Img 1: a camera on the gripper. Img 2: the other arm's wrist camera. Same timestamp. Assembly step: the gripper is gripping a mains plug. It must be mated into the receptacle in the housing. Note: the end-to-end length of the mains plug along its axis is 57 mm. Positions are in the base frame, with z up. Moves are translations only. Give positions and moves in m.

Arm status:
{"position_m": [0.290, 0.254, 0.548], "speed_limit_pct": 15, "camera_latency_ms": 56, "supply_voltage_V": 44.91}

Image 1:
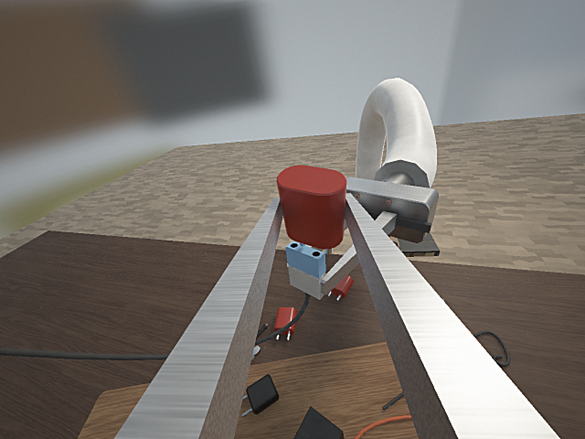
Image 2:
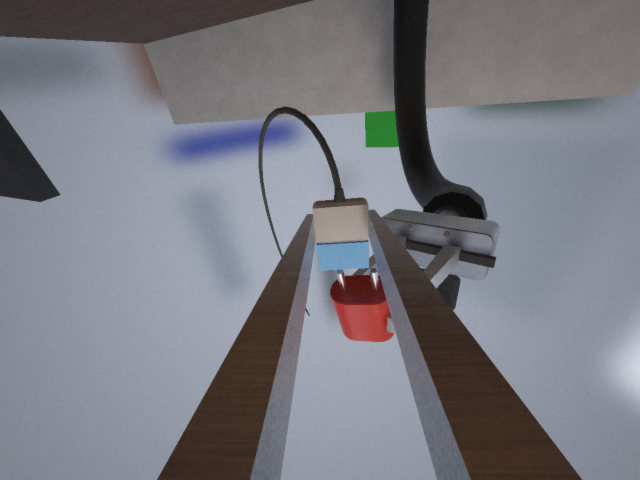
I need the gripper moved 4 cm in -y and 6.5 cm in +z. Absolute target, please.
[0.290, 0.214, 0.613]
